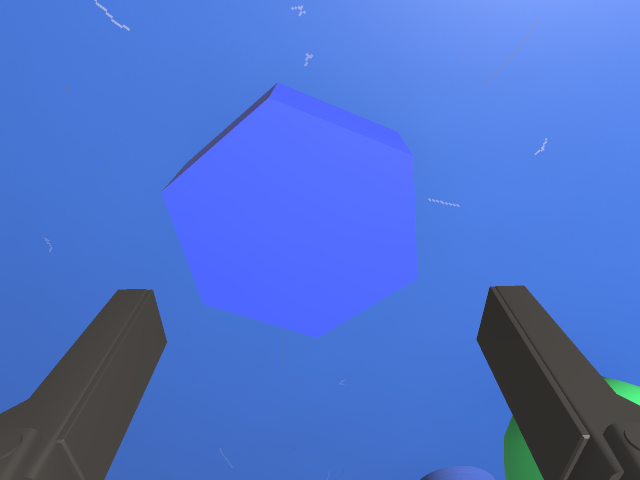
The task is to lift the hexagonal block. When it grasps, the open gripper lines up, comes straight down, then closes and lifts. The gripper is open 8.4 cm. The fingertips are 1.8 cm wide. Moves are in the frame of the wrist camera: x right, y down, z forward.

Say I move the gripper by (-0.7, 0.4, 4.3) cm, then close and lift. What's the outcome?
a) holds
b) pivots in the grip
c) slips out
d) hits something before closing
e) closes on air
c

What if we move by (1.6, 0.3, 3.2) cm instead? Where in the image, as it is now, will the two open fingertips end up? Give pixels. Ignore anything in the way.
(244, 307) and (489, 305)

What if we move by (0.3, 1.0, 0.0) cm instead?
(172, 354) and (494, 351)
